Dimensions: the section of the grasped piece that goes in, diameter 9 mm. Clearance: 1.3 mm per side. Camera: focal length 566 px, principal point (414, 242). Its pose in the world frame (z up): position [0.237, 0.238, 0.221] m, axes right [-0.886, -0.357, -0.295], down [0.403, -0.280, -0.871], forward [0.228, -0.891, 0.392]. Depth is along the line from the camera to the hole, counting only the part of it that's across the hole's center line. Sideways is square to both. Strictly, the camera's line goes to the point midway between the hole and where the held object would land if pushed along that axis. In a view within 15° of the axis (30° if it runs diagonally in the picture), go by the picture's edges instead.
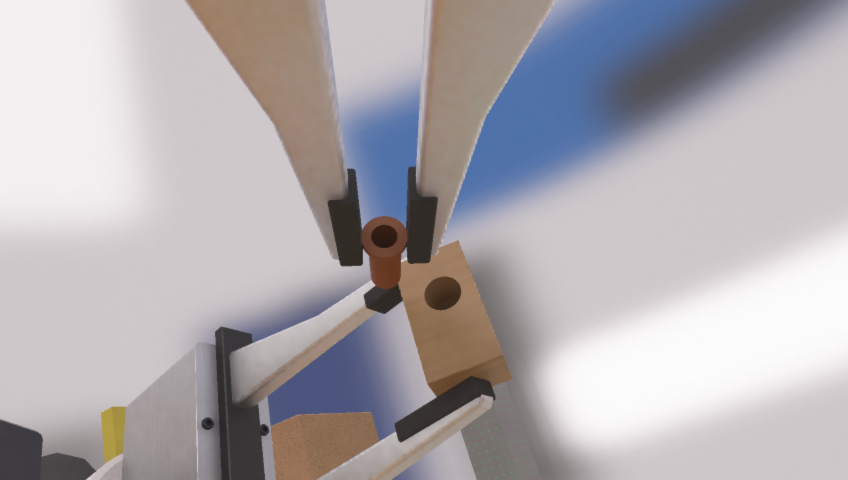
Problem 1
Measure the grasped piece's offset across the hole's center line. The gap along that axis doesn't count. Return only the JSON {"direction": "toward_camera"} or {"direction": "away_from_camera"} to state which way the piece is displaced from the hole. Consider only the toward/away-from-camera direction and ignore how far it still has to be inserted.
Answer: {"direction": "away_from_camera"}
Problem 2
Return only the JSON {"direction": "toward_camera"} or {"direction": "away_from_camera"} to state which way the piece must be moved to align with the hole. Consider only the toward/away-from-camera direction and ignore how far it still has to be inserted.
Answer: {"direction": "toward_camera"}
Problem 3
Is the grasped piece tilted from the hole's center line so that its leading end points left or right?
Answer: Left
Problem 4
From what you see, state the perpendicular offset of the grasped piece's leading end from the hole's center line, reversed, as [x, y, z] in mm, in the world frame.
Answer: [-13.6, -0.8, -5.7]
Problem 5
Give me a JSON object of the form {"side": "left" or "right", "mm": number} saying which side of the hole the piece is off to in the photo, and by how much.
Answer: {"side": "left", "mm": 12.2}
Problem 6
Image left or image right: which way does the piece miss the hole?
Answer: Image left
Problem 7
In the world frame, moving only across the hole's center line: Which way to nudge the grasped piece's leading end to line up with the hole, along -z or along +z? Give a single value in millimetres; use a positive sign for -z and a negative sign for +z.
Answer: 5.7
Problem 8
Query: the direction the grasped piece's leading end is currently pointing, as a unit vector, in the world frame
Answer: [0.41, -0.91, -0.05]
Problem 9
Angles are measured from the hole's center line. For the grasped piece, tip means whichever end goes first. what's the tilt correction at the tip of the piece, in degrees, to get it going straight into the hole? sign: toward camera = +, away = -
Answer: +14°
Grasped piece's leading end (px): (385, 275)
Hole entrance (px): (442, 293)
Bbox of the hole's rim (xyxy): [424, 276, 461, 310]
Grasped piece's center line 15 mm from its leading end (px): (384, 252)
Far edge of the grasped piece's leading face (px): (379, 262)
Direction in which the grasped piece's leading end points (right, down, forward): [-0.03, 0.46, 0.89]
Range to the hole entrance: 17.4 cm
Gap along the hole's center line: 11.2 mm
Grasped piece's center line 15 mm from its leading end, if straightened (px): (368, 248)
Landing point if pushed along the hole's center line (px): (397, 292)
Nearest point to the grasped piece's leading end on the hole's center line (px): (433, 274)
